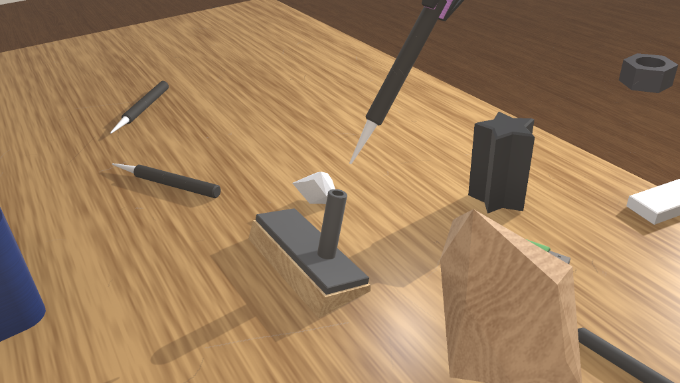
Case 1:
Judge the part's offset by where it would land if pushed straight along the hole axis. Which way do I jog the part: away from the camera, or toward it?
toward
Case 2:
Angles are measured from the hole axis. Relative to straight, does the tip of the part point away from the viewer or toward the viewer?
toward
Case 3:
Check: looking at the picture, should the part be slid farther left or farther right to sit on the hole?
Farther left
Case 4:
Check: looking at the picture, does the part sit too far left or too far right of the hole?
Too far right
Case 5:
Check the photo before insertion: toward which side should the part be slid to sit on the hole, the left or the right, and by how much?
The left, 4 mm
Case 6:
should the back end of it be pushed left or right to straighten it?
left
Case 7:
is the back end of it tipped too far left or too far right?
right
